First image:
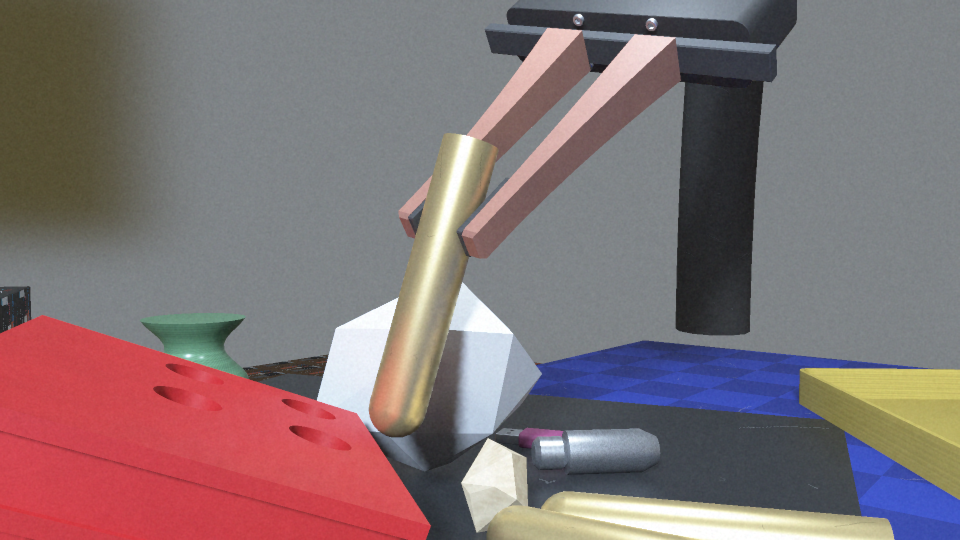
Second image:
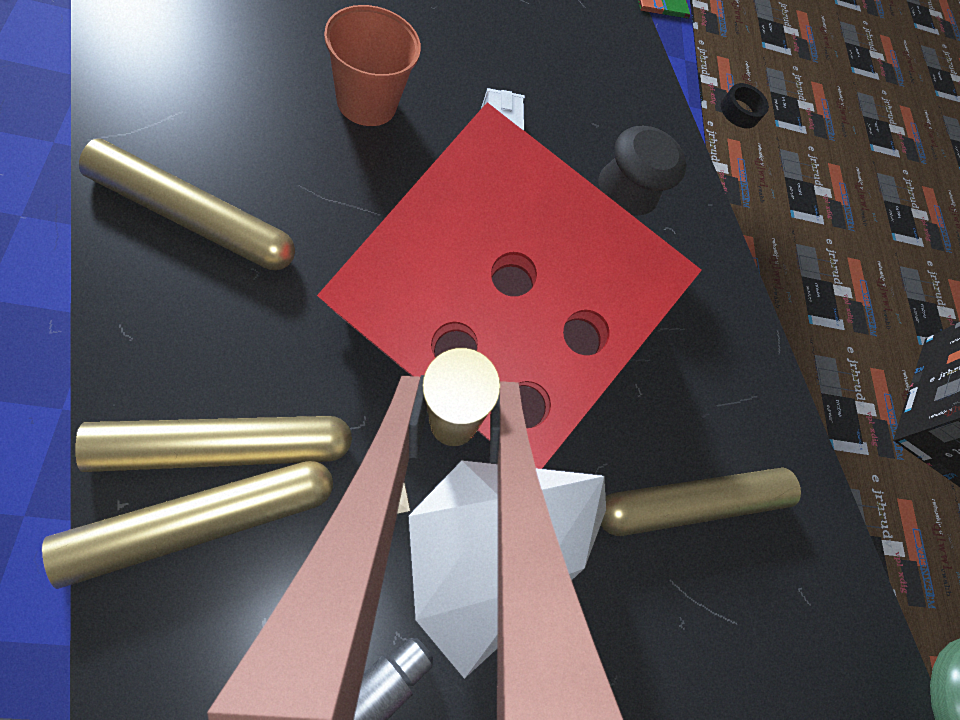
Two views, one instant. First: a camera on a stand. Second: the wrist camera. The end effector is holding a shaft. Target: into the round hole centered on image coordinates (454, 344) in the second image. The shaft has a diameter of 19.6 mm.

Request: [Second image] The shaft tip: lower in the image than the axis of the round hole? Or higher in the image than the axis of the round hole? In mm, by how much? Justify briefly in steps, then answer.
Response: Leading end at [453, 423], round hole at [454, 344]
Gap along the axis ≈ 2.8 mm
Pushed straight in, it lands at [453, 424]
Its miss has a component of 79.6 px toward the bottom of the picture
Scale that way ≈ 2.34 px/mm
Offset = 79.6 / 2.34 = 34.0 mm
So: 34.0 mm lower

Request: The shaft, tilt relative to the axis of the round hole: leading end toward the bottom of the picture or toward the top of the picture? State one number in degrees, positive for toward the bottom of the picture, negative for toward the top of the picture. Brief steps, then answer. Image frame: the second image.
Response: Leading end at [453, 423]
50 mm back along its center line: [456, 409]
If it were straight, that would be at [448, 420]
The difference has a component of 10.5 px toward the top of the picture
At about 2.94 px/mm, that's 10.5 / 2.94 = 3.6 mm
Its back end leans asin(3.6 / 50) = 4° that way, so its leading end points toward the bottom of the picture
So: 4

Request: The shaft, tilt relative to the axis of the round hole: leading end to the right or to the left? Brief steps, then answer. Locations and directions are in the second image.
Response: Leading end at [453, 423]
50 mm back along its center line: [456, 409]
If it were straight, that would be at [448, 420]
The difference has a component of 7.7 px to the right
At about 2.93 px/mm, that's 7.7 / 2.93 = 2.6 mm
Its back end leans asin(2.6 / 50) = 3° that way, so its leading end points to the left
So: Left
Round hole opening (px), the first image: [320, 437]
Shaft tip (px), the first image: [389, 435]
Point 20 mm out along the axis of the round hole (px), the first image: [343, 375]
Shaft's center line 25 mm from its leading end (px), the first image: [409, 364]
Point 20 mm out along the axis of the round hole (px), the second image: [452, 337]
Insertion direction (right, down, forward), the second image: [-0.01, 0.12, 0.99]
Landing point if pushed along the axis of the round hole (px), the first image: [387, 443]
